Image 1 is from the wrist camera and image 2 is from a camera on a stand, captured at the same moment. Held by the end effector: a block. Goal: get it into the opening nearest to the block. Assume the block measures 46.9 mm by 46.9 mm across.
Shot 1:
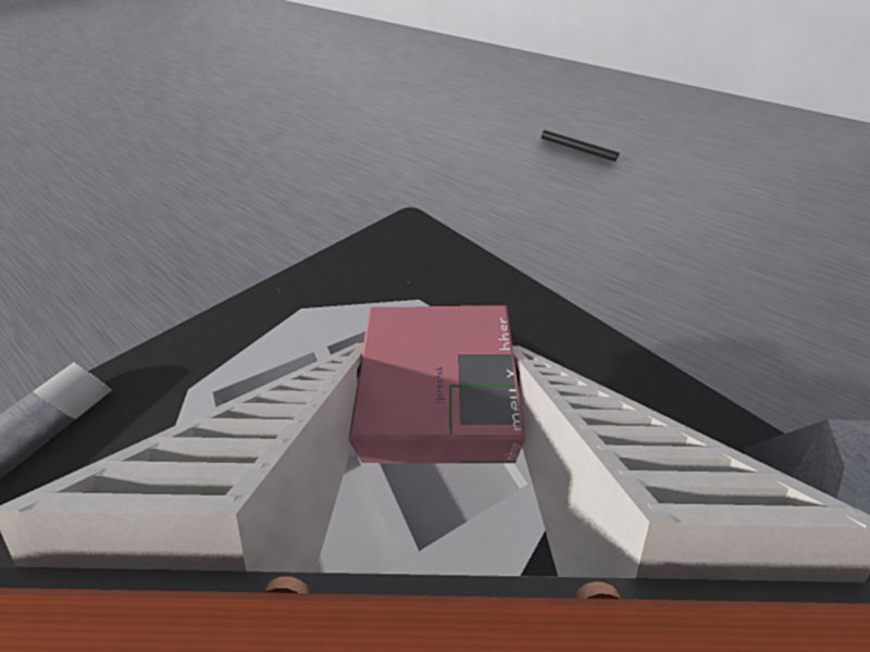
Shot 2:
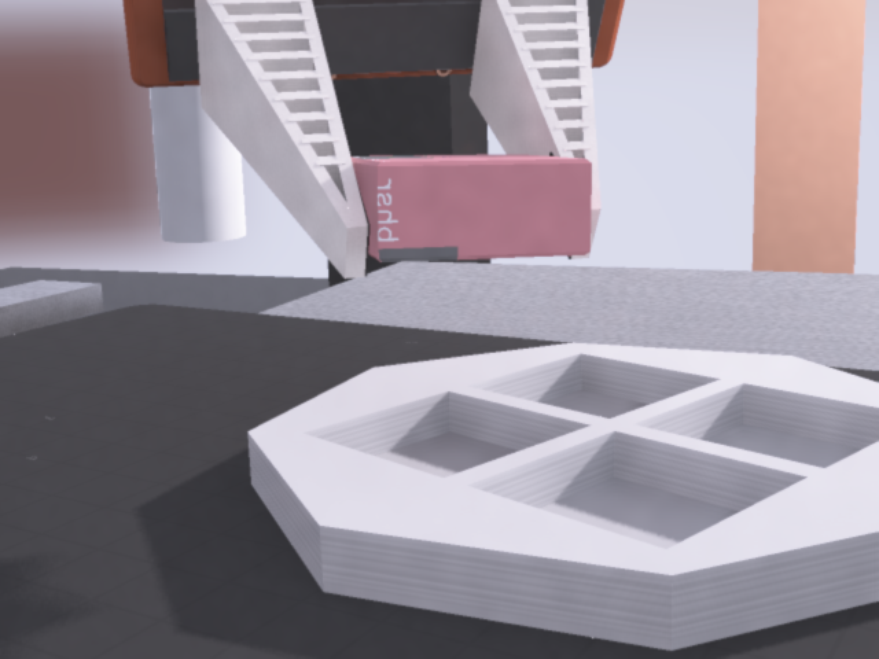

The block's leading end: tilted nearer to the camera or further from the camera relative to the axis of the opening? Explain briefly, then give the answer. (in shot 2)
If it were straight, the block would be seen about 82° from end-on
It's seen about 84° from end-on
Its top leans 84 - 82 = 2° further from the camera, so its leading end points nearer to the camera
Answer: Nearer
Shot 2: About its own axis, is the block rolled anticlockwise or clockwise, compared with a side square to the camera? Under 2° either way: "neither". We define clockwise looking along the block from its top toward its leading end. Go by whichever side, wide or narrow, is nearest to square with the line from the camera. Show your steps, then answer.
Across its leading end, its midline runs from (363, 251) to (550, 244)
Square to the camera, that would run from (361, 248) to (555, 247)
So it's rolled about 15° anticlockwise
Answer: Anticlockwise
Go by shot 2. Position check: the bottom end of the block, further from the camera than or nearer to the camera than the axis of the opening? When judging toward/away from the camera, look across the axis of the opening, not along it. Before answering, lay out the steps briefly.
Shot 2: leading end at (458, 248), opening at (446, 429)
Shot 1: leading end at (438, 395), opening at (444, 459)
Let g be the gap along the axis, d the offset away from shot 2's camera, and s the offset to the right in shot 2
s ≈ 4.3 mm
In shot 2 it looks 41.9 mm out along the axis: 0.96 g + 0.29 d = 41.9
In shot 1 it looks 20.7 mm out along the axis: 0.34 g - 0.92 d + 0.18 s = 20.7
Solving: g = 45.1 mm, d = -5.0 mm
Answer: Nearer
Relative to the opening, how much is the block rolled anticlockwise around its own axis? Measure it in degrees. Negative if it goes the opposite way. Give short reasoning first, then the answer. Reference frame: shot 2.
Across its leading end, its midline runs from (363, 251) to (550, 244)
Matched to the opening, that would run from (385, 256) to (523, 240)
So it's rolled about 29° clockwise
Answer: -29
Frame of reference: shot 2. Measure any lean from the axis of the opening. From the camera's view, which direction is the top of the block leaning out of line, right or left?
Right
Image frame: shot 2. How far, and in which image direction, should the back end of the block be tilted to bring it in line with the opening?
2° to the left
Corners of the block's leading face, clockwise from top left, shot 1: (380, 343), (498, 342), (511, 461), (365, 461)
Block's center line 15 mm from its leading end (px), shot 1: (437, 372)
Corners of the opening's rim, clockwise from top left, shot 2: (302, 432), (448, 391), (591, 425), (443, 478)
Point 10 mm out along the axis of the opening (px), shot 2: (445, 389)
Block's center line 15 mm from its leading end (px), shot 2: (458, 183)
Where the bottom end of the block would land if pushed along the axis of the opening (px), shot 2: (464, 434)
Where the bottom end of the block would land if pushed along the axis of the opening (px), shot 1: (437, 446)
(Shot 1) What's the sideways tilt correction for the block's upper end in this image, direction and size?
Right, 2°
